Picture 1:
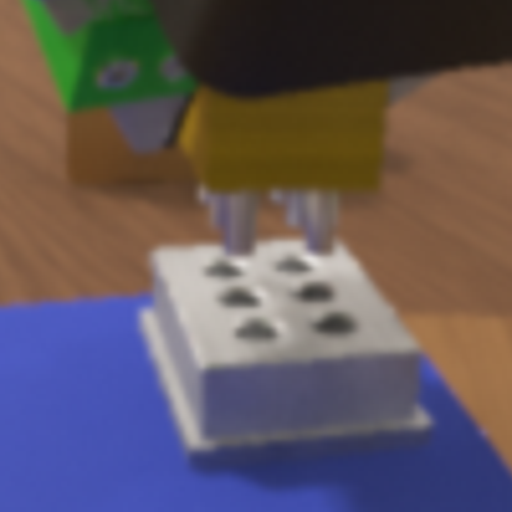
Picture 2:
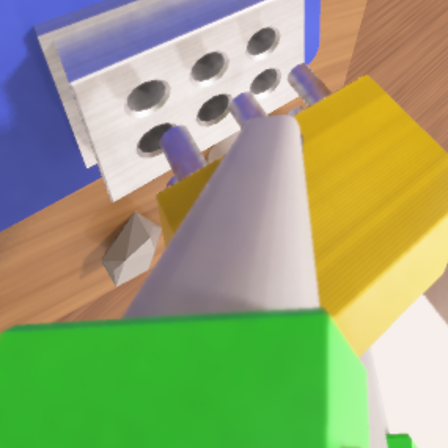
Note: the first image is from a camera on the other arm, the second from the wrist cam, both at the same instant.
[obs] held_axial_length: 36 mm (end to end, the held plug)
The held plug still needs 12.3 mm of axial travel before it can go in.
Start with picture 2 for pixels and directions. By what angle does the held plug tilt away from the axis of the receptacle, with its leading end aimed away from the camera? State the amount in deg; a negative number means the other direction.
-2
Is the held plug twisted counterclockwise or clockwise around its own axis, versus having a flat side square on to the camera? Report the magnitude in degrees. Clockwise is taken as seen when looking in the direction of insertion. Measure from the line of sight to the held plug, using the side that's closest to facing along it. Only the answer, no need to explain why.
Clockwise, 19 degrees
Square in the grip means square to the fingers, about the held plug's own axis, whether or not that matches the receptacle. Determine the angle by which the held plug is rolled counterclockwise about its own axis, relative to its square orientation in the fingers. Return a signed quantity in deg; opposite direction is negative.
-17
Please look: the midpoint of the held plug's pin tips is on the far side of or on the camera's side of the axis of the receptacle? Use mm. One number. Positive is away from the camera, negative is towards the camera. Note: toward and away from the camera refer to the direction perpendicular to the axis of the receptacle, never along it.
-2.4
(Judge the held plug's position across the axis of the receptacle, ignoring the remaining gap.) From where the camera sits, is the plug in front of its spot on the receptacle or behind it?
in front
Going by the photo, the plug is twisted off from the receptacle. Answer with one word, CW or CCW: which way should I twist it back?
CCW
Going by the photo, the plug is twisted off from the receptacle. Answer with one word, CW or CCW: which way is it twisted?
CW
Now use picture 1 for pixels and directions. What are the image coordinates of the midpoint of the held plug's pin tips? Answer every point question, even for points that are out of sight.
(263, 223)
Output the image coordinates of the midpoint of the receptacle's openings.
(277, 294)
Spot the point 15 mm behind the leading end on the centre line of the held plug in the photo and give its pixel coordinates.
(269, 130)
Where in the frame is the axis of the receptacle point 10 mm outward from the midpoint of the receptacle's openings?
(278, 236)
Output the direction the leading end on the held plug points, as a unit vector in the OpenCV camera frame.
[-0.04, 0.88, 0.47]
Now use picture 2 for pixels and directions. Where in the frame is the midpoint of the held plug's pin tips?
(241, 124)
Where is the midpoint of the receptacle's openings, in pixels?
(212, 90)
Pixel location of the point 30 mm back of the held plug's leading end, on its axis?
(344, 277)
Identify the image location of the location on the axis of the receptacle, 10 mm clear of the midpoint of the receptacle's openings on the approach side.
(235, 124)
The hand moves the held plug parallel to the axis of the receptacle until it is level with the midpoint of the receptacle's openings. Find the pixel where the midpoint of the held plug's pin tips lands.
(211, 81)
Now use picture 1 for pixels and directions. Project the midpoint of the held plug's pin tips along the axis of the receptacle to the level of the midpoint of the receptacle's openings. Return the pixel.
(261, 295)
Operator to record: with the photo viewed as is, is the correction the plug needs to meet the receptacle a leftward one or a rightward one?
Rightward
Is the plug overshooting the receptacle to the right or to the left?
left
